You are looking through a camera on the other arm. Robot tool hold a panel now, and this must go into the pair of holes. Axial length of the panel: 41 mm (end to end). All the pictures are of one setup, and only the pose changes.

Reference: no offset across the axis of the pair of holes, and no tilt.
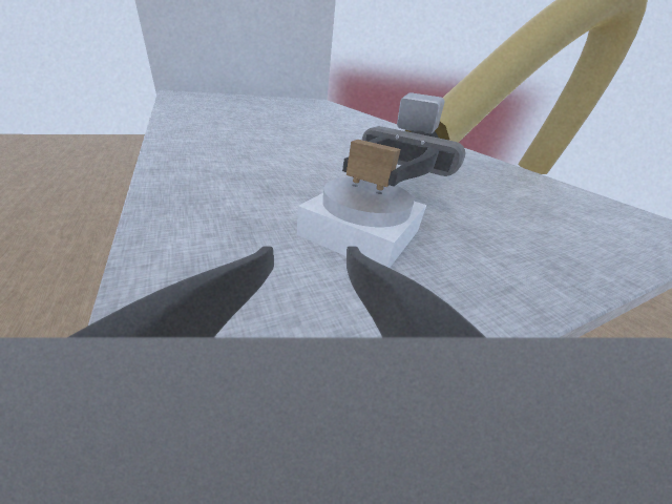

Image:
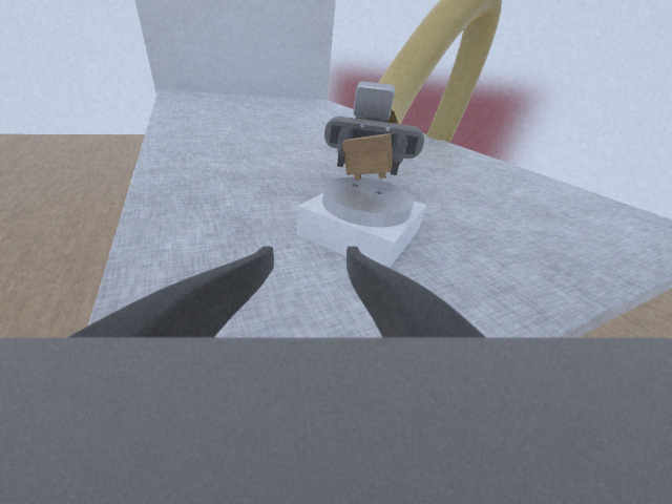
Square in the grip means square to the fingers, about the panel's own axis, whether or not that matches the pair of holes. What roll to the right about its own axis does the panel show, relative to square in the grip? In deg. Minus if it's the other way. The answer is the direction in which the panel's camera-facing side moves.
-21
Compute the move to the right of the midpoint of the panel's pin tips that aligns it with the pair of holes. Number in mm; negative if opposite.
-1.2
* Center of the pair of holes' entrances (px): (366, 189)
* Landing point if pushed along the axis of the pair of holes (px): (368, 187)
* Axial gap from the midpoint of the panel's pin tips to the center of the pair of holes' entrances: 9.4 mm

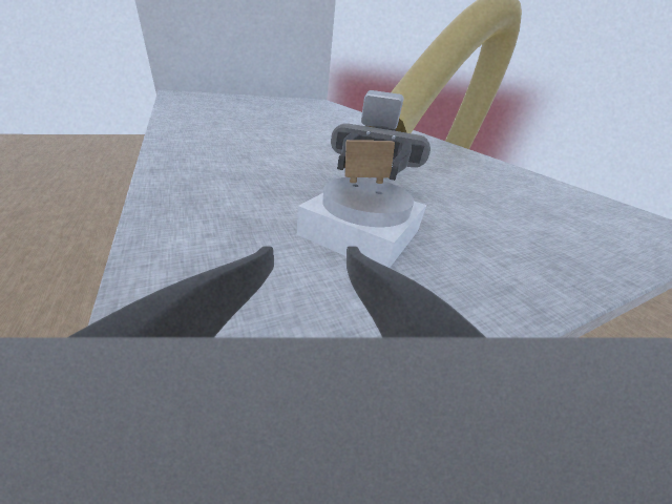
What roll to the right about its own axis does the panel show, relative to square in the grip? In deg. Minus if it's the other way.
12
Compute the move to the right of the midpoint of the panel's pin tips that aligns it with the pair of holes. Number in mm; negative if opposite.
1.9
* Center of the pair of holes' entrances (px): (366, 189)
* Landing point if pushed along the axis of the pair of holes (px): (365, 188)
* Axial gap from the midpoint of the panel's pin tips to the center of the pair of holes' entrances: 5.8 mm

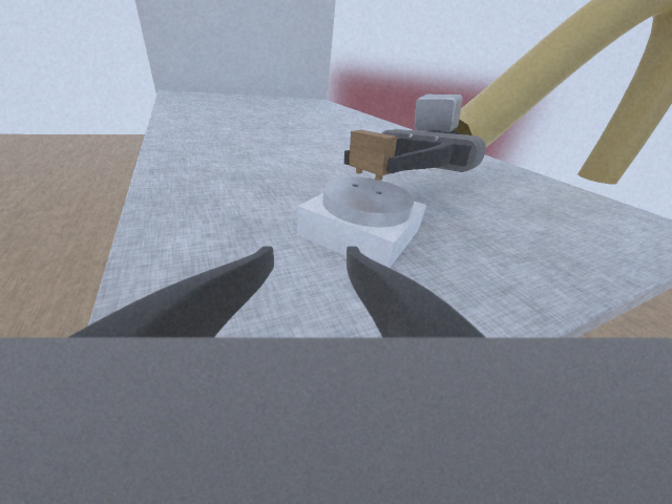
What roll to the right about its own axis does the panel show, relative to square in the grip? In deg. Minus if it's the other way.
-8
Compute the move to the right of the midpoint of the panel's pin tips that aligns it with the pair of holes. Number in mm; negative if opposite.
0.9
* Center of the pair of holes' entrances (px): (366, 189)
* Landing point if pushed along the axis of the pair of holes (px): (366, 188)
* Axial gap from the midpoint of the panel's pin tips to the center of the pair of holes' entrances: 13.0 mm

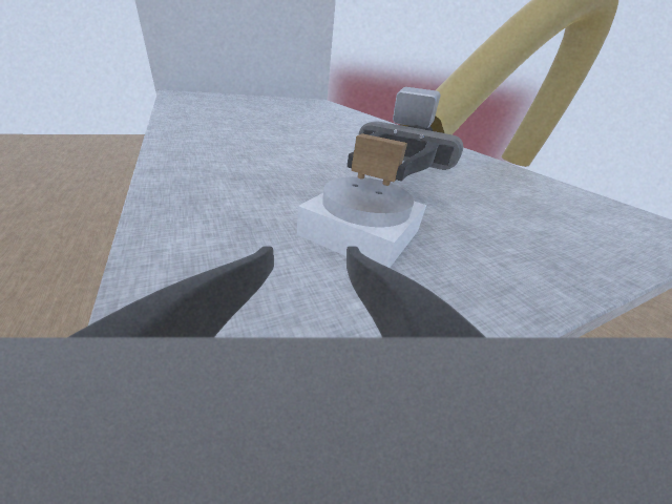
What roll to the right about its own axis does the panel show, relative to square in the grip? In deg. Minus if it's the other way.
0
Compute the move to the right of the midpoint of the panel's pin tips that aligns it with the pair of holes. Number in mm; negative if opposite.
-4.7
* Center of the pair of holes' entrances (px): (366, 189)
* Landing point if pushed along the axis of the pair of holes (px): (371, 190)
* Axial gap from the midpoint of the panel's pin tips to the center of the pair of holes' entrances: 9.9 mm

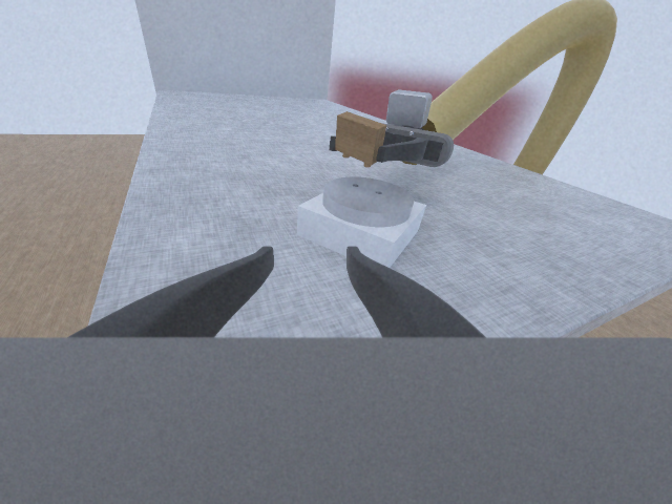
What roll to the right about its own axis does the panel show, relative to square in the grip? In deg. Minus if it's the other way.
-9
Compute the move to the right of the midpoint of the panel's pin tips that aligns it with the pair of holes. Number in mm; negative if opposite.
15.8
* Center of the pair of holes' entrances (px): (366, 189)
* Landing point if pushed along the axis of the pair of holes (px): (352, 184)
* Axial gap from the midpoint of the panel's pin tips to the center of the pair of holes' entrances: 24.9 mm

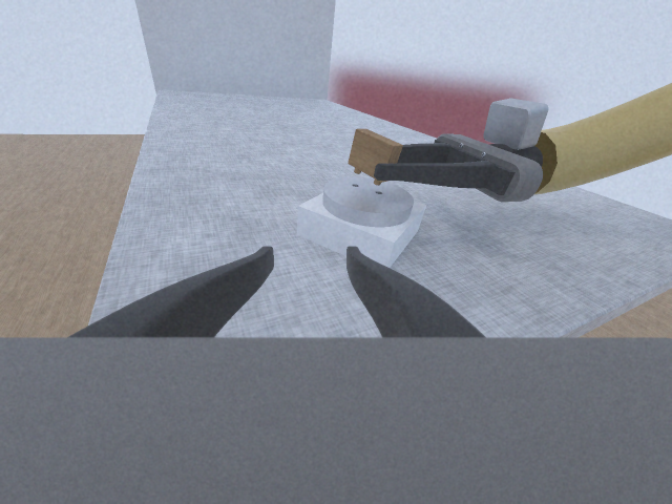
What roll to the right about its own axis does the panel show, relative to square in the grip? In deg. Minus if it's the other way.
26
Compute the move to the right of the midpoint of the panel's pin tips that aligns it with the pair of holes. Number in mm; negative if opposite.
2.3
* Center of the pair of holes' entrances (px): (366, 189)
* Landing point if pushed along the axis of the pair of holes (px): (364, 190)
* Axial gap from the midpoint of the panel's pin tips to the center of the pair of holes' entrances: 13.2 mm
